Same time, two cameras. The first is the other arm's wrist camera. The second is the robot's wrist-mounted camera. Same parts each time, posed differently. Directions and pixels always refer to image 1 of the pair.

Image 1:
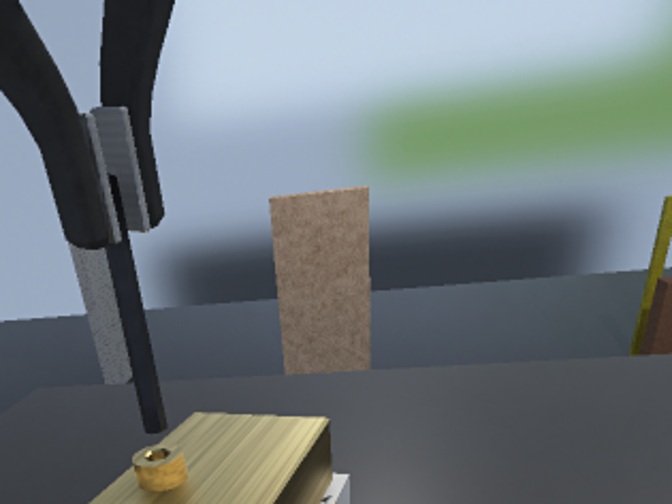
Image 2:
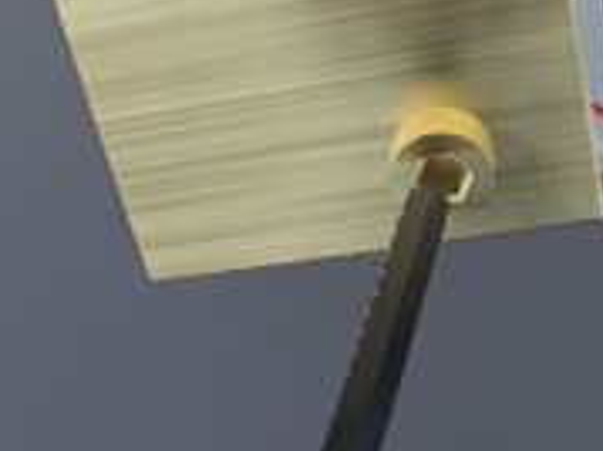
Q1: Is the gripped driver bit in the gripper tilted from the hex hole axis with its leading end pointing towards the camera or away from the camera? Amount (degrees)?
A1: 11° towards
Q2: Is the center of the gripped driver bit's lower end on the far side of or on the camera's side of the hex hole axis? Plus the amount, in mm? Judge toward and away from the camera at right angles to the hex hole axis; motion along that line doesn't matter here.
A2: 1 mm to the far side
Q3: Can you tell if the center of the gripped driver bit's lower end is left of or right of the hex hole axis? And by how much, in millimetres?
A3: 1 mm right
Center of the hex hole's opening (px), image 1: (157, 454)
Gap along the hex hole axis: 6 mm

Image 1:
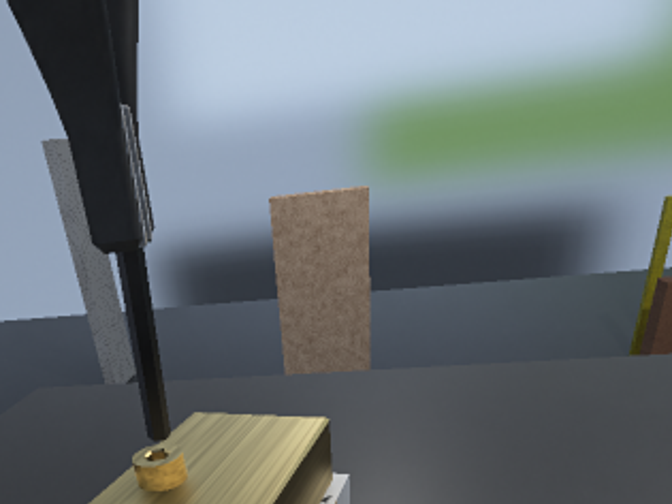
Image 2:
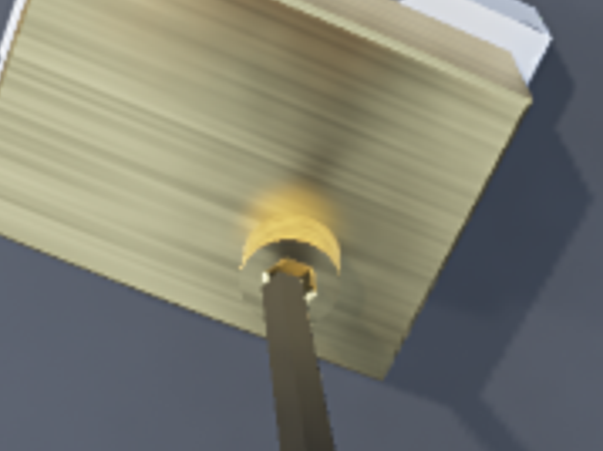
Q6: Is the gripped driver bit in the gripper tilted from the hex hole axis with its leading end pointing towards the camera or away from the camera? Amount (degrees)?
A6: 7° away
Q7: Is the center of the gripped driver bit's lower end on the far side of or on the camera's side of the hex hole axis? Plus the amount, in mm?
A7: 0 mm
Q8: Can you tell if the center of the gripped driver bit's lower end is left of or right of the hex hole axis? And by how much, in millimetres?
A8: 2 mm right
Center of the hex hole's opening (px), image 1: (157, 454)
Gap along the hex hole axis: 4 mm

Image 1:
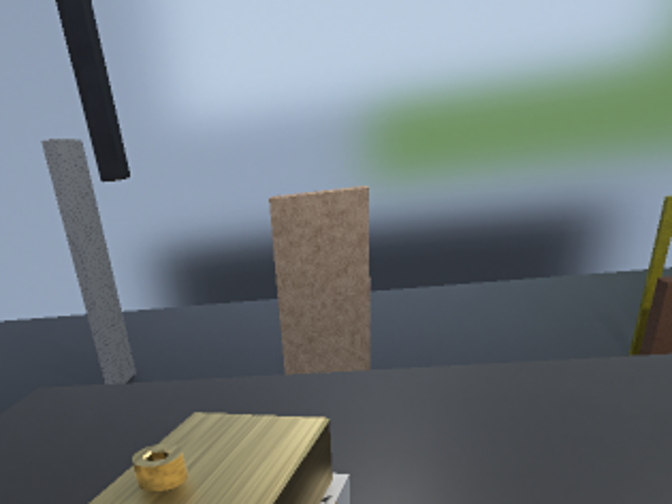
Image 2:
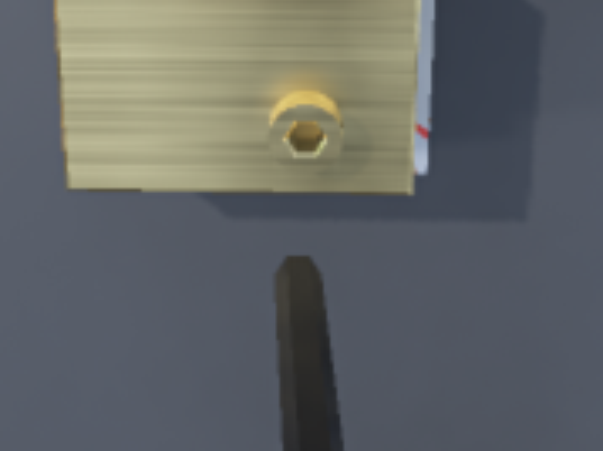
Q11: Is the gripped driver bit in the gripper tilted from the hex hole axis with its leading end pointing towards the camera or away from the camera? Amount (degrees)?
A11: 3° away
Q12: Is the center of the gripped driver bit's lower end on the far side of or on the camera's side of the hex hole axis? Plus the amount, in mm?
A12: 3 mm to the camera's side
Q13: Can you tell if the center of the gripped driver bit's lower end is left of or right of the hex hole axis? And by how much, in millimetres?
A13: 4 mm right
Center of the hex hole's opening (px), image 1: (157, 454)
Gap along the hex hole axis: 59 mm

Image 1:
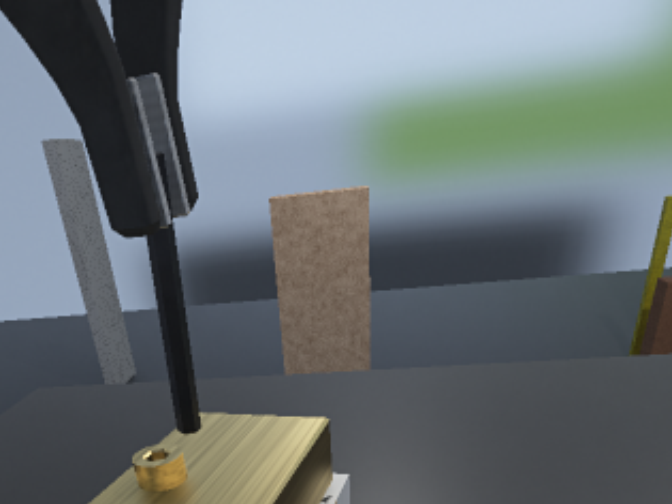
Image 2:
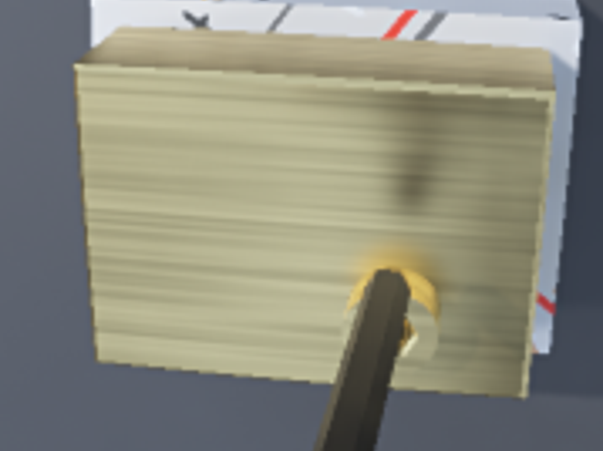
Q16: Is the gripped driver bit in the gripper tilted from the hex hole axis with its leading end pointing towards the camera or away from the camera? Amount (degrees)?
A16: 0°
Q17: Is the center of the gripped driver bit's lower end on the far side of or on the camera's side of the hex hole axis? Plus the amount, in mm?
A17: 6 mm to the camera's side
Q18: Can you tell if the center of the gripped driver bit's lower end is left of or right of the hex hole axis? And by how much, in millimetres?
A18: 9 mm right
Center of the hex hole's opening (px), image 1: (157, 454)
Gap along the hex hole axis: 7 mm

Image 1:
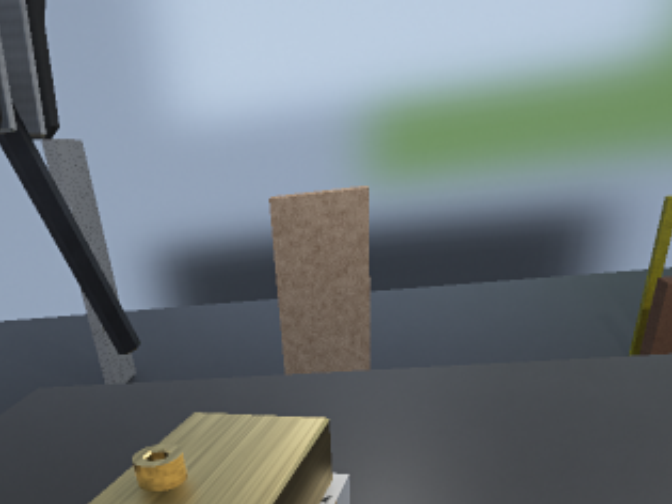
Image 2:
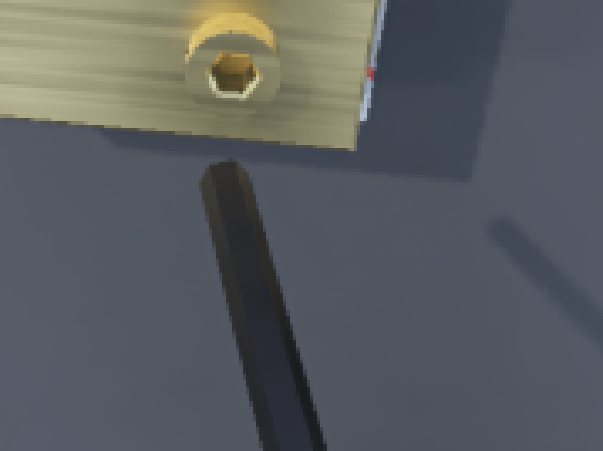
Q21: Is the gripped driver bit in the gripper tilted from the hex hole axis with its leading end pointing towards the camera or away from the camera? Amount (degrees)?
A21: 2° away
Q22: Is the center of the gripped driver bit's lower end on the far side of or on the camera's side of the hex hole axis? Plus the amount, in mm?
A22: 1 mm to the far side
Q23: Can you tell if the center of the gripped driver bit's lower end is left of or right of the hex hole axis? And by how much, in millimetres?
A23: 1 mm left
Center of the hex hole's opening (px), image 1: (157, 454)
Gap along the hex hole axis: 26 mm
